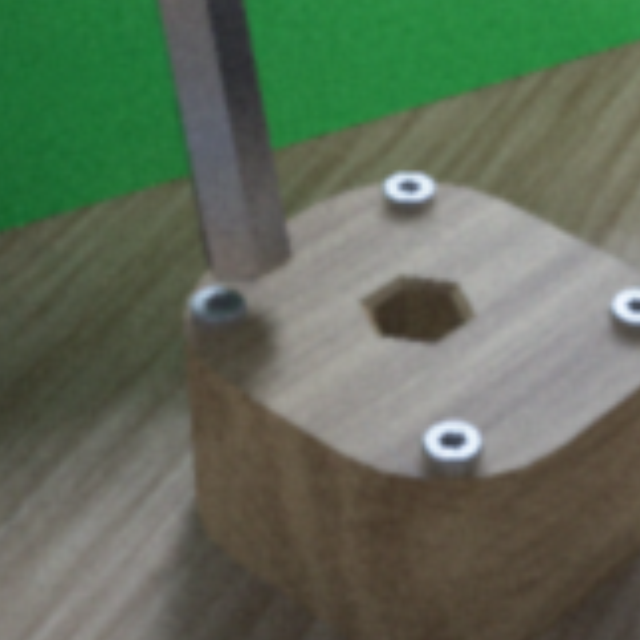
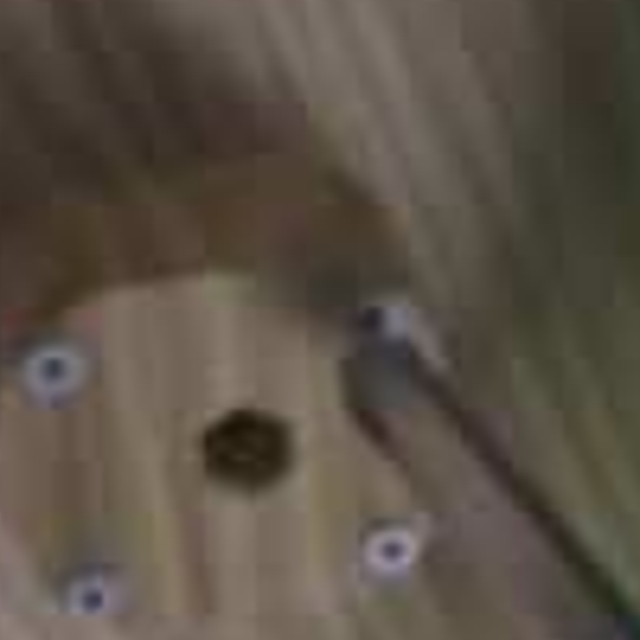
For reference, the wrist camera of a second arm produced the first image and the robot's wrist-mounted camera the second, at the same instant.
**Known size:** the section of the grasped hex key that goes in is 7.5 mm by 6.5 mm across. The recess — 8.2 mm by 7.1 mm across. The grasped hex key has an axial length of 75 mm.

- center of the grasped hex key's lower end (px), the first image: (250, 265)
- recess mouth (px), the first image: (417, 309)
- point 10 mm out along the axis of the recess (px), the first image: (417, 209)
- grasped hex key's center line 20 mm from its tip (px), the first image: (205, 35)
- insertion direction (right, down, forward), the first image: [-0.03, 0.84, 0.54]
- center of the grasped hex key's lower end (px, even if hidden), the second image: (372, 368)
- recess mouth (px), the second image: (244, 452)
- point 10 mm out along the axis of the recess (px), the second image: (259, 520)
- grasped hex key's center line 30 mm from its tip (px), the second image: (544, 577)
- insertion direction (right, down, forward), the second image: [-0.26, -0.64, 0.73]
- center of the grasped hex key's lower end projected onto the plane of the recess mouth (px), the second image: (365, 345)
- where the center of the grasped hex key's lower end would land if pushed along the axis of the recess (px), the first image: (252, 301)
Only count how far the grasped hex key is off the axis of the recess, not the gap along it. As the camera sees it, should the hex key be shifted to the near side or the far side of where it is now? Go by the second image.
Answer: the far side
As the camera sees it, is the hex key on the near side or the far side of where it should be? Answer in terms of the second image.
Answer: the near side
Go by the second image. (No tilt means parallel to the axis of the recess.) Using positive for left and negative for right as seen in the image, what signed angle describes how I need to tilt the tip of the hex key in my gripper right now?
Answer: -14°
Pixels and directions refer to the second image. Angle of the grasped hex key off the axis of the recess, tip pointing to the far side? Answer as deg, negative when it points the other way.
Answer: -5
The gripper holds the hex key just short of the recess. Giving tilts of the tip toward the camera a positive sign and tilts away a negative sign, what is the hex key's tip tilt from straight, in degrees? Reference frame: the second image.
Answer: +5°
